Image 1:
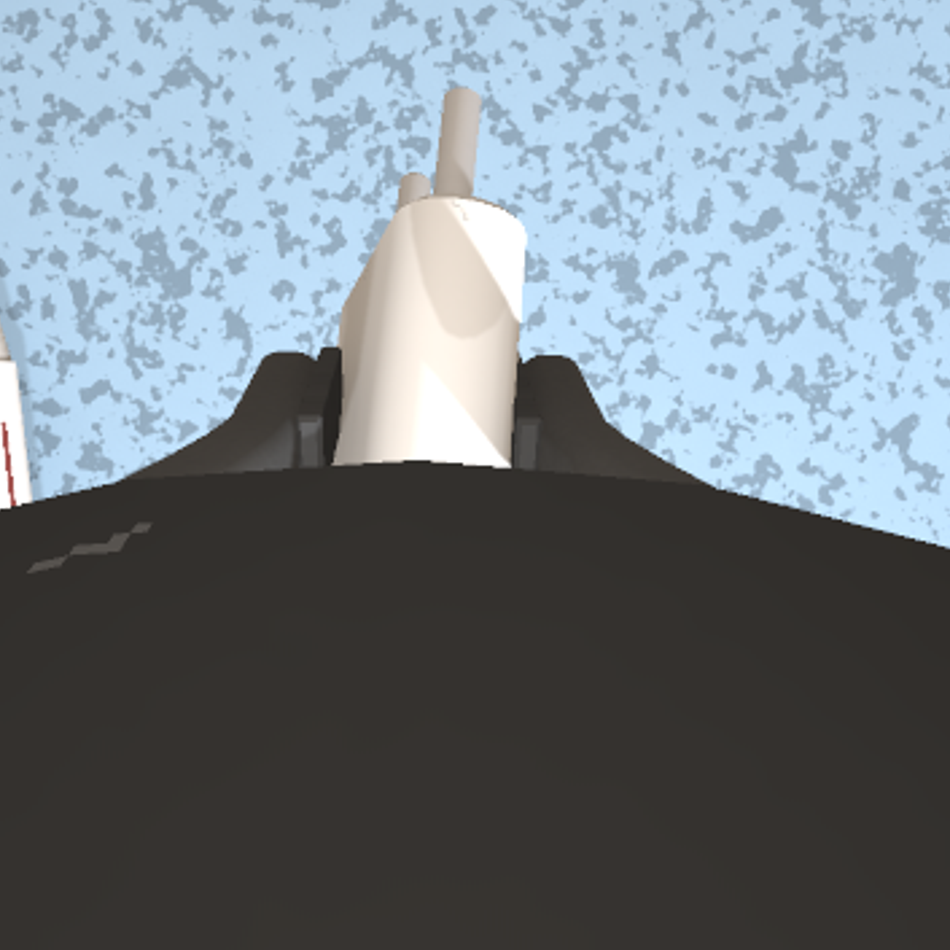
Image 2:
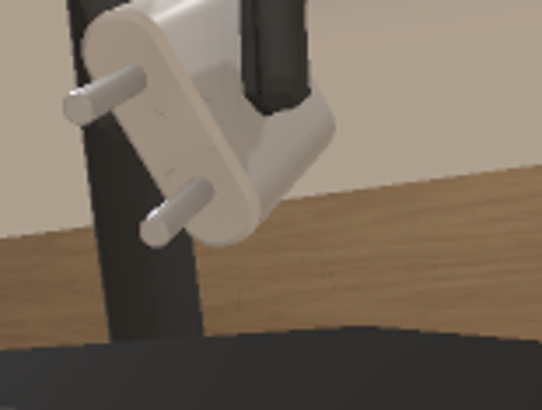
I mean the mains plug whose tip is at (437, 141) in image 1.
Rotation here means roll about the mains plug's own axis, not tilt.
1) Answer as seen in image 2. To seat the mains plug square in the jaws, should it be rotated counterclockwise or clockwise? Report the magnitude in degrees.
17° clockwise

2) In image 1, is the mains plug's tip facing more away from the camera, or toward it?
away

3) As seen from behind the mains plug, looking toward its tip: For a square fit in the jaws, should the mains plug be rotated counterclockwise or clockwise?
counterclockwise

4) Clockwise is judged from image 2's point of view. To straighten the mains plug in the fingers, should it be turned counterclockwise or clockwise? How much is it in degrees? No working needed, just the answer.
17° clockwise
